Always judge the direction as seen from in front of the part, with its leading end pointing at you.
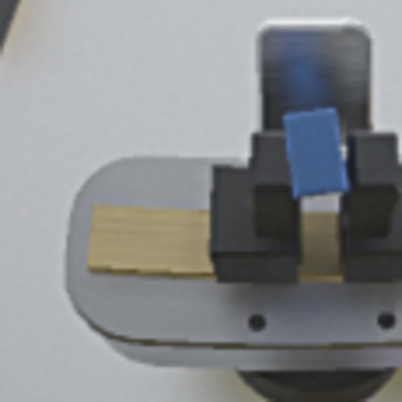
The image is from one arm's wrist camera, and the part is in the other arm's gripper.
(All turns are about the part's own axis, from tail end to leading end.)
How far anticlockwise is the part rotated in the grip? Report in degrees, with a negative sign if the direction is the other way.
+8
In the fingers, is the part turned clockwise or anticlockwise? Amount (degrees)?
8° anticlockwise
